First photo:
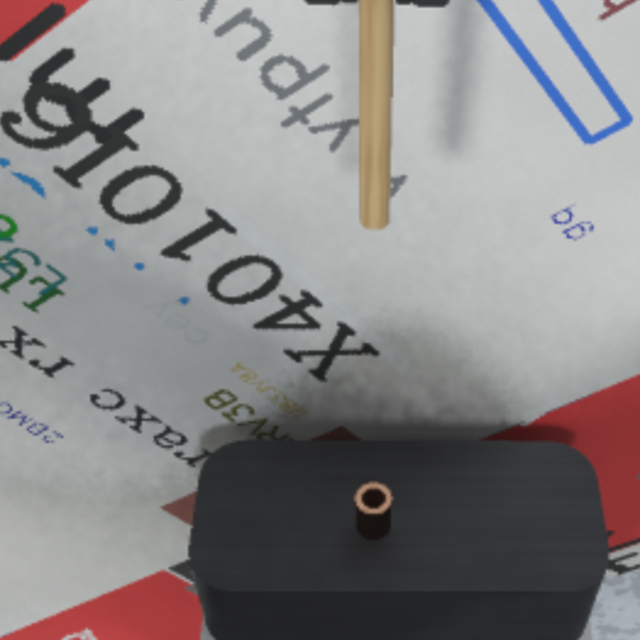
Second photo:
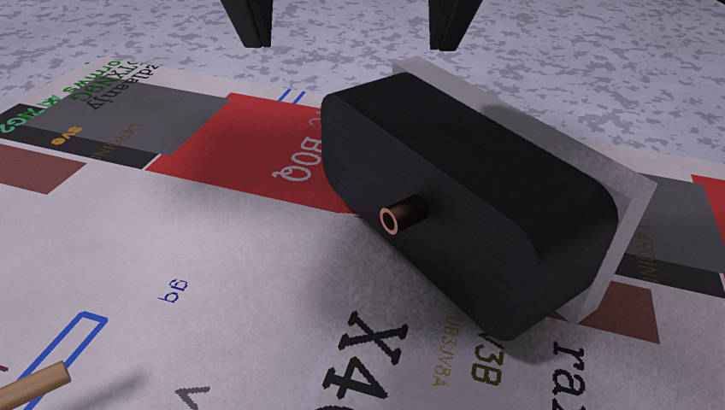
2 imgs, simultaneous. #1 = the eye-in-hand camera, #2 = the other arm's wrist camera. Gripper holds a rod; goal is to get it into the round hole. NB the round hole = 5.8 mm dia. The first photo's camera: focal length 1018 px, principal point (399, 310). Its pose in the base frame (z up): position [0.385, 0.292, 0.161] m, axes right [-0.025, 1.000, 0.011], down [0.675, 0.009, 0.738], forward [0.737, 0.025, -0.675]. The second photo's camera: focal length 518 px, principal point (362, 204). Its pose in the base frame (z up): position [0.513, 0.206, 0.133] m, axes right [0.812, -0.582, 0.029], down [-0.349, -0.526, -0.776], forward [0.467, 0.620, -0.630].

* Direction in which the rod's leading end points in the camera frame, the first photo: [-0.02, 0.68, 0.74]
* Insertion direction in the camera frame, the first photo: [-0.02, 0.67, 0.74]
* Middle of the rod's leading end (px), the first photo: (374, 220)
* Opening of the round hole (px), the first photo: (373, 498)
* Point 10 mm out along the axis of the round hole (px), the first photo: (373, 474)
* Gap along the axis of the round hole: 87.2 mm
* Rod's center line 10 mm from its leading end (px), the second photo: (13, 395)
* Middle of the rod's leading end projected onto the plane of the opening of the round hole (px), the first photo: (372, 498)
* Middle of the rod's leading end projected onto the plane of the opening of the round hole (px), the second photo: (389, 221)
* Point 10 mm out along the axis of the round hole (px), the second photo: (360, 234)
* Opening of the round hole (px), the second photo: (388, 221)
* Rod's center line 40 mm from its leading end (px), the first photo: (376, 8)
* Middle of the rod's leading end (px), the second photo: (66, 370)
